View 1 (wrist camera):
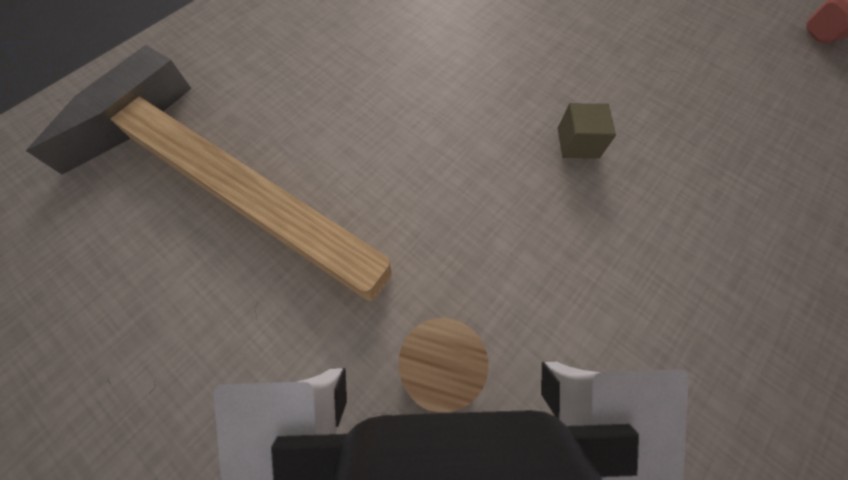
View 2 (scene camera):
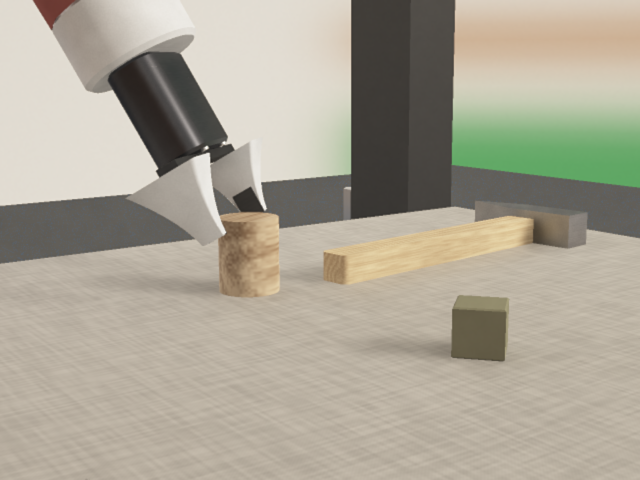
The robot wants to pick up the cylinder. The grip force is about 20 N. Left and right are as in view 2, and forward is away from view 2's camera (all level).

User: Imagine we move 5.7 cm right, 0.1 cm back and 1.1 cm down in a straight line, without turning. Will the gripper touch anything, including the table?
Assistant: No
